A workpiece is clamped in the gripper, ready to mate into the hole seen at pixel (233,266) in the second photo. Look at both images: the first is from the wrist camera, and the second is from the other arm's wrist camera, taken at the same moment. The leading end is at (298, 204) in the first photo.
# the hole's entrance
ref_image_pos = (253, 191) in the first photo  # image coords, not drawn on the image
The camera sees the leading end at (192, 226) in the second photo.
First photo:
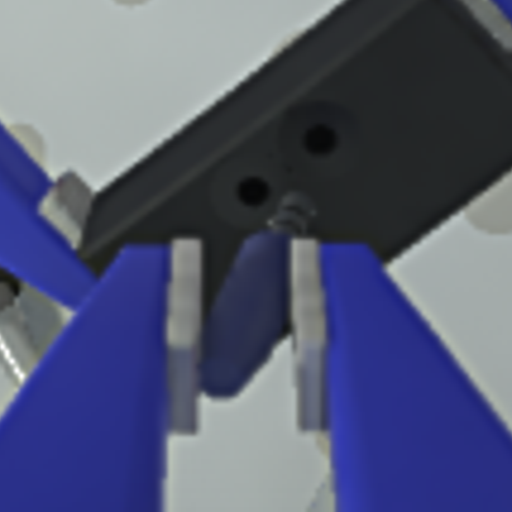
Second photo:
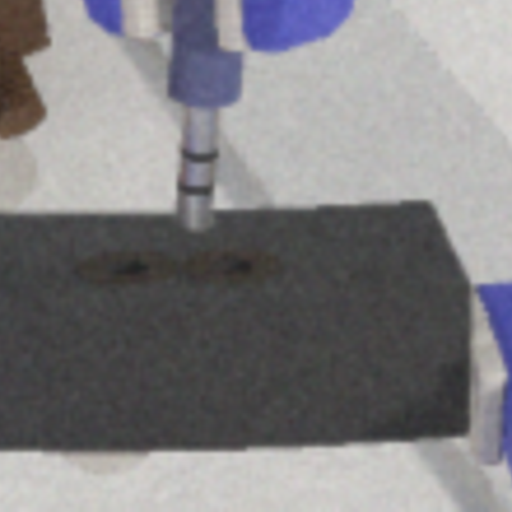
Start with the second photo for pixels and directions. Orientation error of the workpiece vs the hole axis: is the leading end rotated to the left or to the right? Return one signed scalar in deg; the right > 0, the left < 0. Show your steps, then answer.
Leading end at (192, 226)
20 mm back along its center line: (208, 34)
If it were straight, that would be at (188, 25)
The difference has a component of 20.8 px to the right
At about 11.04 px/mm, that's 20.8 / 11.04 = 1.9 mm
Its tail end leans asin(1.9 / 20) = 5° that way, so its leading end points to the left
=> -5

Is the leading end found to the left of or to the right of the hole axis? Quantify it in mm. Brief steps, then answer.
Leading end at (192, 226), hole at (233, 266)
Gap along the axis ≈ 2.9 mm
Pushed straight in, it lands at (192, 254)
Its miss has a component of 40.1 px to the left
Scale that way ≈ 10.82 px/mm
Offset = 40.1 / 10.82 = 3.7 mm
=> 3.7 mm left

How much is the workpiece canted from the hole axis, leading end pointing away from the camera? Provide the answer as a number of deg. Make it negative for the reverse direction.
8
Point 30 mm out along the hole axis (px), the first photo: (239, 329)
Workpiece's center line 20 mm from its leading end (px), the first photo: (261, 286)
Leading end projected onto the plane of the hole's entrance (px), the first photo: (298, 193)
